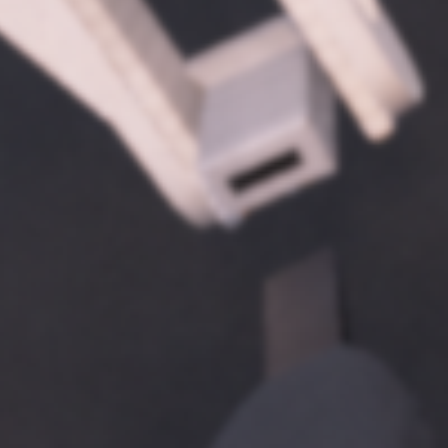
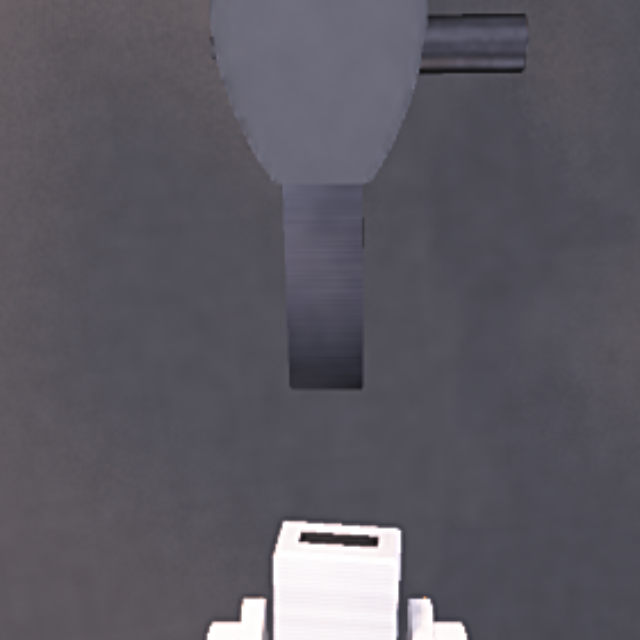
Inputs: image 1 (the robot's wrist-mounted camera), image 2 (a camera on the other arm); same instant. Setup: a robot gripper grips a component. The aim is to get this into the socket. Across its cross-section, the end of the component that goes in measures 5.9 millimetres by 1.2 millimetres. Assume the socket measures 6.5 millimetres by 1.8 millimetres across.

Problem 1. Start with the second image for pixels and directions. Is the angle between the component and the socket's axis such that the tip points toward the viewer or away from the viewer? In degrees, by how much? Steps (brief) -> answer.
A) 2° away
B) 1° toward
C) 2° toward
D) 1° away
If it were straight, the component would be seen about 67° from end-on
It's seen about 69° from end-on
Its rear end leans 69 - 67 = 2° away from the viewer, so its tip points toward the viewer
Answer: C
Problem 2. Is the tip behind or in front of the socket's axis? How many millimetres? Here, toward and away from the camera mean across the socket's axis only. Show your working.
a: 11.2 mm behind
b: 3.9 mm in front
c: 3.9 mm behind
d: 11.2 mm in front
The second image: tip at (326, 386), socket at (338, 539)
The first image: tip at (301, 268), socket at (265, 171)
Let g be the gap along the axis, d the offset away from the second image's camera, and s the offset to the right in the second image
s ≈ -1.1 mm
In the second image it looks 12.1 mm out along the axis: 0.85 g + 0.53 d = 12.1
In the first image it looks 3.2 mm across the axis (right is positive): 0.59 d - 0.8 s = 3.2
Solving: g = 11.8 mm, d = 3.9 mm
Answer: c
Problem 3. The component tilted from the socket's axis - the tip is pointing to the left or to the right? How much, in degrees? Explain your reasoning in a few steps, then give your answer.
Tip at (326, 386)
20 mm back along its center line: (321, 132)
If it were straight, that would be at (328, 133)
The difference has a component of 7.3 px to the left
At about 13.66 px/mm, that's 7.3 / 13.66 = 0.5 mm
Its rear end leans asin(0.5 / 20) = 1° that way, so its tip points to the right
Answer: 1° right
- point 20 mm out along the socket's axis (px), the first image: (257, 287)
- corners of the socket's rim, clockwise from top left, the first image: (223, 178), (296, 145), (306, 164), (234, 197)
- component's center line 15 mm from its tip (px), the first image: (309, 371)
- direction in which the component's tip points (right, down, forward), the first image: [-0.06, -0.49, 0.87]
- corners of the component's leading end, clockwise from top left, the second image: (290, 384), (363, 384), (363, 389), (289, 389)
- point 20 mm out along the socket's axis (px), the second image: (342, 305)
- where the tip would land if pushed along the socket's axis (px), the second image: (325, 514)
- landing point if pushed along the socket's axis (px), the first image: (303, 202)
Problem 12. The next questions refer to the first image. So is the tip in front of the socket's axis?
no
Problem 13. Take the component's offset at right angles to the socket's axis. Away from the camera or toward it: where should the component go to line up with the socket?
Toward it
